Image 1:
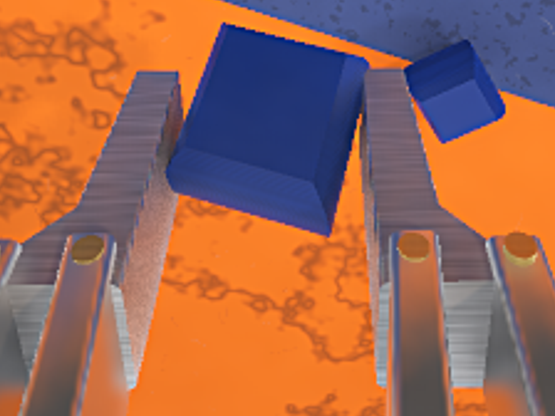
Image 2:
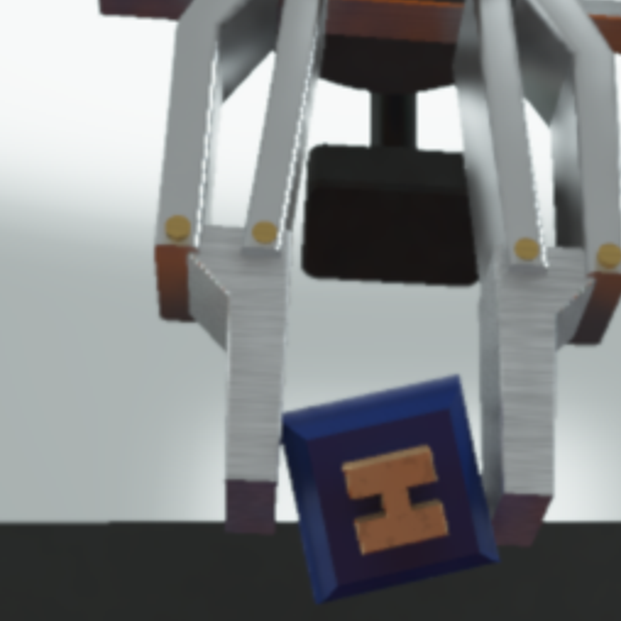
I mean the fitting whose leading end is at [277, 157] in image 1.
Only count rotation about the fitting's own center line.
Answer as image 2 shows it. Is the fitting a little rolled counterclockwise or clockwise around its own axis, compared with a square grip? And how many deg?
counterclockwise, 16 degrees
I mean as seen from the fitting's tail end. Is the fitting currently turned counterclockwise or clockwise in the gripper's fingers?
clockwise
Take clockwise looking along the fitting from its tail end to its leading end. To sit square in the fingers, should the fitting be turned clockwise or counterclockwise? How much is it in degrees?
counterclockwise, 16 degrees
